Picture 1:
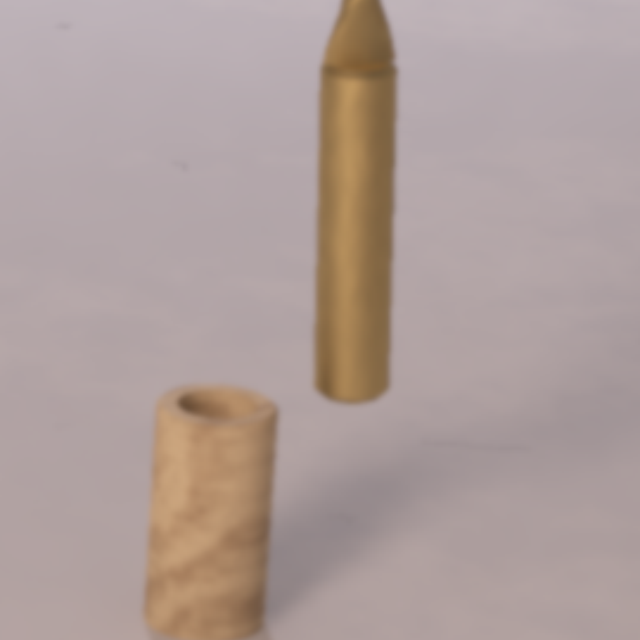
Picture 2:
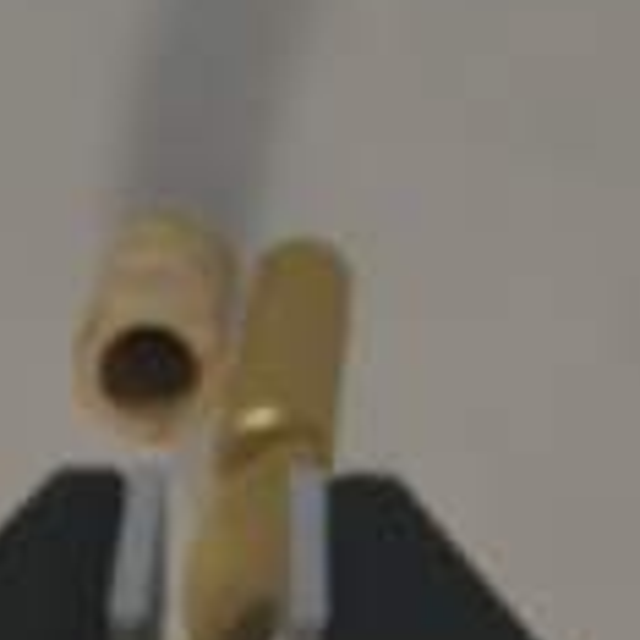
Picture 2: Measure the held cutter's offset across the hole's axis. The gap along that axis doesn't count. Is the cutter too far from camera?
No
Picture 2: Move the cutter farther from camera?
Yes
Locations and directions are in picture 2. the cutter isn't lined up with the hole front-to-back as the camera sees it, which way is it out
forward, toward the camera
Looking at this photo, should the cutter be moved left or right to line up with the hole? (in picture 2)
It should be moved left.
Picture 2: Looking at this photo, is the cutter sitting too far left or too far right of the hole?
It's sitting too far right.
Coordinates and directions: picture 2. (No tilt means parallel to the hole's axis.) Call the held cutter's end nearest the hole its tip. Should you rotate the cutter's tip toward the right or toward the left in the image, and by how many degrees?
Toward the left, 2°
